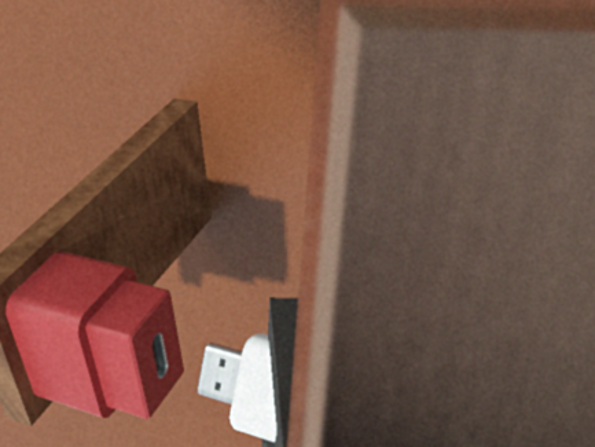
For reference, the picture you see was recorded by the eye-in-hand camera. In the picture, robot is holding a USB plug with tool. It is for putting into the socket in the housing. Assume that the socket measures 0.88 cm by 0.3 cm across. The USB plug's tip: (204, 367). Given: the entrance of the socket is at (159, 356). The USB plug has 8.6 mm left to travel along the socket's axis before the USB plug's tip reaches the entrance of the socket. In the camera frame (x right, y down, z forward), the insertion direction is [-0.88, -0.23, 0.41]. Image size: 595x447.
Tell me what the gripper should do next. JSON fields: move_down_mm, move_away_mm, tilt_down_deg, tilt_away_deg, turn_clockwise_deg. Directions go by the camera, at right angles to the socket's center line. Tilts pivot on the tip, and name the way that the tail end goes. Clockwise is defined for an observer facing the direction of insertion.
{"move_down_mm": 0.2, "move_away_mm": 1.5, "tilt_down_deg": -1, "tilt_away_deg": 0, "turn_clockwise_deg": -35}
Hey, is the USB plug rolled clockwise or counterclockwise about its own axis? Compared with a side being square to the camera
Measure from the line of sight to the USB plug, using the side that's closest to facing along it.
Counterclockwise
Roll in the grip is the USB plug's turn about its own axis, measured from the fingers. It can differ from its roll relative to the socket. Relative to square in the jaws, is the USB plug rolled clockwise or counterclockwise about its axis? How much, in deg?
21 deg clockwise
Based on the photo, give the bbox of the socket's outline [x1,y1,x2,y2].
[152, 333, 167, 378]
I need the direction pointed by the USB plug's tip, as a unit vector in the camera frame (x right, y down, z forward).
[-0.88, -0.24, 0.41]
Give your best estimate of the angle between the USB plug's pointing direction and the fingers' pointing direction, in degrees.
63
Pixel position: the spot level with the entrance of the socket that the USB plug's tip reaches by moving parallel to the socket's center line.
(156, 354)
